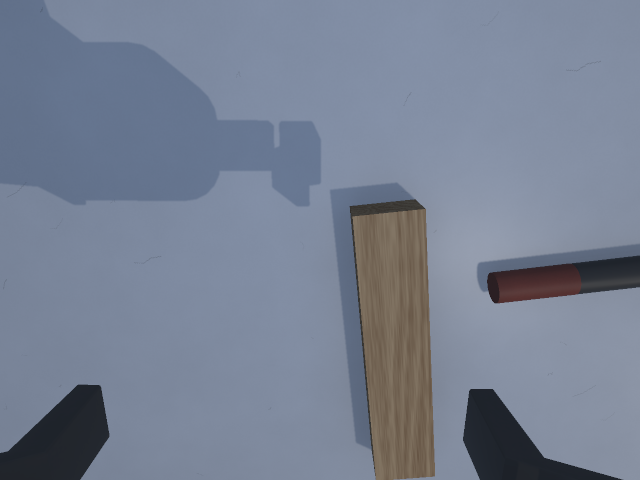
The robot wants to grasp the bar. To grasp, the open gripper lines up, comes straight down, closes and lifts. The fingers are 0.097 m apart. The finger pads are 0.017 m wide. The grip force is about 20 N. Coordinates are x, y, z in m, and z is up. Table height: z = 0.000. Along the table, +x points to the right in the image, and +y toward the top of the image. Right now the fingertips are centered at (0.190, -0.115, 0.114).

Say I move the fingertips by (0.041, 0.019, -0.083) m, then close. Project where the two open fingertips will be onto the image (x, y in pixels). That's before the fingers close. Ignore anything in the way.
(283, 248) and (501, 250)

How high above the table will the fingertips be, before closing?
0.031 m

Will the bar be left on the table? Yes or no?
Yes
